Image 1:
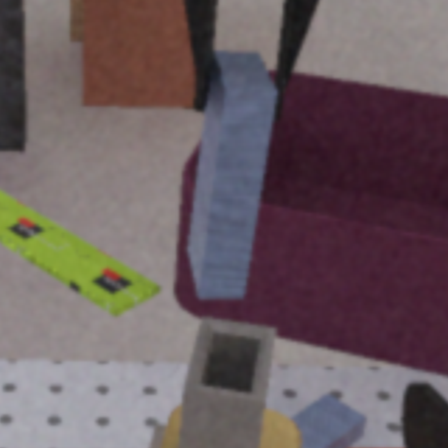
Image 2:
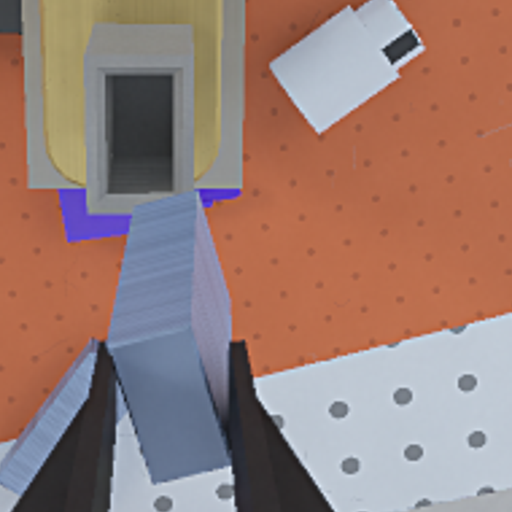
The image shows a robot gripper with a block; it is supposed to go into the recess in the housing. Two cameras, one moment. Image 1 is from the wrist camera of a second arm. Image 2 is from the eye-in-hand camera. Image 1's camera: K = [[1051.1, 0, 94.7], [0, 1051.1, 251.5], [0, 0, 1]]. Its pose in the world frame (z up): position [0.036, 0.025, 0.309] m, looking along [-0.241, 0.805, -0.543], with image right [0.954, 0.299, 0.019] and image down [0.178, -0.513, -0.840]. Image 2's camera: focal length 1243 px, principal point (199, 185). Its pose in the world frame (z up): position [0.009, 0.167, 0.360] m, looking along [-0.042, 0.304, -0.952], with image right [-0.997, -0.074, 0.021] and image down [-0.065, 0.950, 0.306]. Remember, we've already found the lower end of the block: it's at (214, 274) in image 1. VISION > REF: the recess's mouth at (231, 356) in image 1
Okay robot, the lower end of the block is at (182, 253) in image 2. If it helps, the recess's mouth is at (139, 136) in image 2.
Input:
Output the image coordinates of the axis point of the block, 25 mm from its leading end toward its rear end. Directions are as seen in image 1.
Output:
(226, 187)
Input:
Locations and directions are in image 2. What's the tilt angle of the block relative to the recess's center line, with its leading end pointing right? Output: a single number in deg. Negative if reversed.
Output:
2
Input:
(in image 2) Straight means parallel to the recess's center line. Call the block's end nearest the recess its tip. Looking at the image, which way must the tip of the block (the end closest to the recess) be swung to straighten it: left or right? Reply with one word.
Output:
left
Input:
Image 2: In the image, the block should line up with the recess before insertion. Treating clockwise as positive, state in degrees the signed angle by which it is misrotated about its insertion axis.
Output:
-16°
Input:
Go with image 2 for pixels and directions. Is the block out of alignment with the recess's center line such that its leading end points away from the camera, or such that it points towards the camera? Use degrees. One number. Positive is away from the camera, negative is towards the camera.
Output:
0
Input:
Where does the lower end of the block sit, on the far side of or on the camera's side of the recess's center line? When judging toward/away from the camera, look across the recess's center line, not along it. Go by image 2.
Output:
Far side
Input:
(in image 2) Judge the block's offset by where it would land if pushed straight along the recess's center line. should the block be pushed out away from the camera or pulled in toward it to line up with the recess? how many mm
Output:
pulled in toward the camera, 17.1 mm
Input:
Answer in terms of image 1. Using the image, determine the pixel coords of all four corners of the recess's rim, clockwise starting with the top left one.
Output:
(213, 326), (261, 334), (251, 389), (200, 381)
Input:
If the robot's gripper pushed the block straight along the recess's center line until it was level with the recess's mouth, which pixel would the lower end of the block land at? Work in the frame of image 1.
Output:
(211, 311)
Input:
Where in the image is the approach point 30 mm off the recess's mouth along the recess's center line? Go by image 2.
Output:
(134, 189)
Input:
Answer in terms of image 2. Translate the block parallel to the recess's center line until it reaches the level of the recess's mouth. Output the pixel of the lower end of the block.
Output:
(182, 230)
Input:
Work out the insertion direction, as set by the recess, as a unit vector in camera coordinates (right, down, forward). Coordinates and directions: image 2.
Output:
[-0.02, -0.31, 0.95]
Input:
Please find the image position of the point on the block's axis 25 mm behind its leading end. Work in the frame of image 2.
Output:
(178, 312)
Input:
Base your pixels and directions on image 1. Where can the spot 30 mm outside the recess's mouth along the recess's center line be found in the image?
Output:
(243, 252)
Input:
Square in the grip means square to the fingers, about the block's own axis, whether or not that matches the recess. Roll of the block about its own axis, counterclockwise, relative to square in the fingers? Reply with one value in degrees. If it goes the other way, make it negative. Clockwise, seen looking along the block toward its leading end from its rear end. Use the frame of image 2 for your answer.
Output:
16
